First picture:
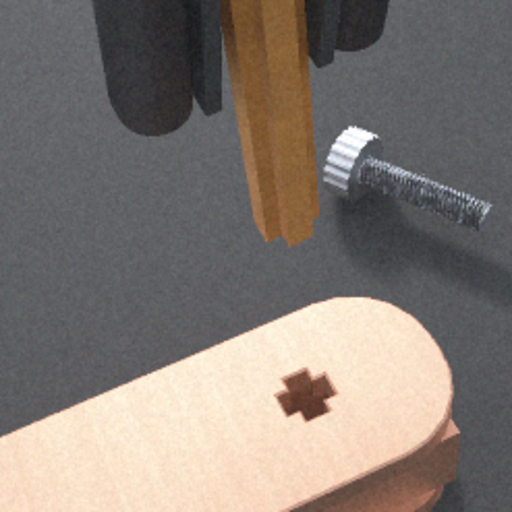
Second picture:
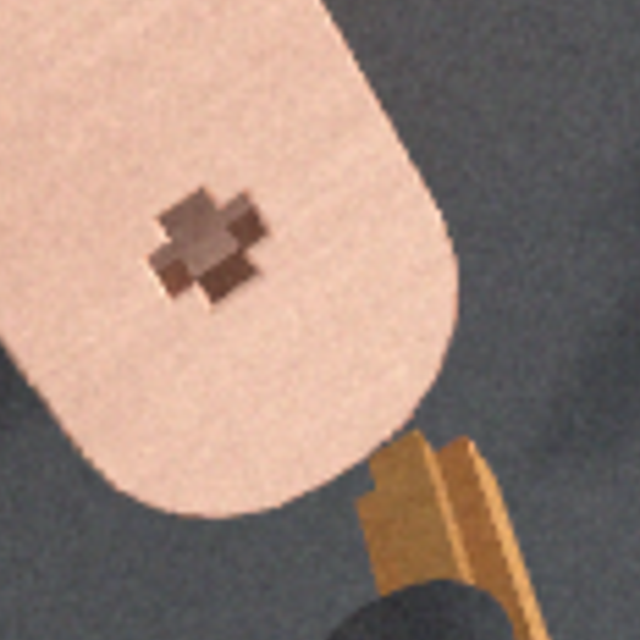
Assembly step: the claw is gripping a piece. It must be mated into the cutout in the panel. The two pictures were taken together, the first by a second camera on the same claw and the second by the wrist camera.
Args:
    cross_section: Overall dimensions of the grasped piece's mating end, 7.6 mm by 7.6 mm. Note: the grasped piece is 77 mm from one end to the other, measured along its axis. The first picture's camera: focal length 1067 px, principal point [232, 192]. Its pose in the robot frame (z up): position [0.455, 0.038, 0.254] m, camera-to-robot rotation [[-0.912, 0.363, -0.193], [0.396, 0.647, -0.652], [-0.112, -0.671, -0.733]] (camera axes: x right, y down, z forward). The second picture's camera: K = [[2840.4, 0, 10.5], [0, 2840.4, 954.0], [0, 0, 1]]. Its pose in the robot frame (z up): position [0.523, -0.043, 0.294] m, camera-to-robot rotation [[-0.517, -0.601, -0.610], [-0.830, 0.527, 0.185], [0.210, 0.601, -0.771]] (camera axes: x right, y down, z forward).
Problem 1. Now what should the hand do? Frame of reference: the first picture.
Swing the piece's rear end 10° away from the camera, pivoting on its tip. Twist it 4° clockwise, as seen from its rear end. Shift the piece 3.3 mm toward the camera. Then push it straight in.

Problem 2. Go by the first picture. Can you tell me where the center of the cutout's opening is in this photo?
[306, 394]

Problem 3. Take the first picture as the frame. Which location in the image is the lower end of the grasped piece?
[287, 220]

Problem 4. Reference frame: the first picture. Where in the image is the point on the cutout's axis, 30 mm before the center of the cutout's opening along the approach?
[292, 272]

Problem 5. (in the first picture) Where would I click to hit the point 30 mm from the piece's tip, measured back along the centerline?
[269, 73]

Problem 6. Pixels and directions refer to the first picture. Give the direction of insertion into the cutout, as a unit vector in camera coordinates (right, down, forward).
[0.11, 0.67, 0.73]

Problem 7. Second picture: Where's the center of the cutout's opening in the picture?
[208, 249]

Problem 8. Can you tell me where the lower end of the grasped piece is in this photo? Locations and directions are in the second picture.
[423, 486]

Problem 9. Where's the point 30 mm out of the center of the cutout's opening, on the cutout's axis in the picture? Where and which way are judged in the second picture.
[336, 448]

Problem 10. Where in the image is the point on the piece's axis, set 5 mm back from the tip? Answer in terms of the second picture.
[436, 530]

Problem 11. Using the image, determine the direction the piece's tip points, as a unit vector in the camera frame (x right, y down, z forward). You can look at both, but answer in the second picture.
[-0.04, -0.64, 0.77]

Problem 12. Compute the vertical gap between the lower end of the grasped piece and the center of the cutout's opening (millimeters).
36.7 mm

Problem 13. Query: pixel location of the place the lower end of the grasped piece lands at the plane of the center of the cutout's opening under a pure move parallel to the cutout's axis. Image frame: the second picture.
[254, 237]

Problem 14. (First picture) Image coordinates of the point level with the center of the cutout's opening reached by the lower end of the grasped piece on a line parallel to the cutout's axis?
[304, 375]

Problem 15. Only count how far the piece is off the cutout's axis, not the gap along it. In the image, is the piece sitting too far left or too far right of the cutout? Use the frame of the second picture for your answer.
Right
